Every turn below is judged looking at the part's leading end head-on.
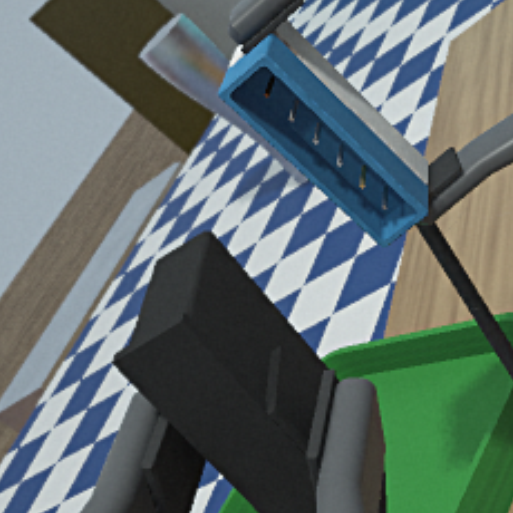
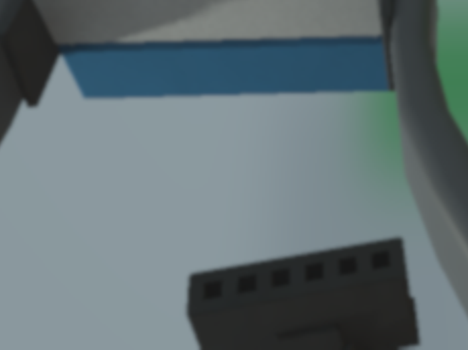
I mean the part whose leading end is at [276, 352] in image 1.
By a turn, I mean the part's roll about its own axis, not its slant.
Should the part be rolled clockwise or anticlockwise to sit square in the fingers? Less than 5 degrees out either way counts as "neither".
Anticlockwise
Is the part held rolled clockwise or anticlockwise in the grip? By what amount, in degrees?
Clockwise, 27 degrees
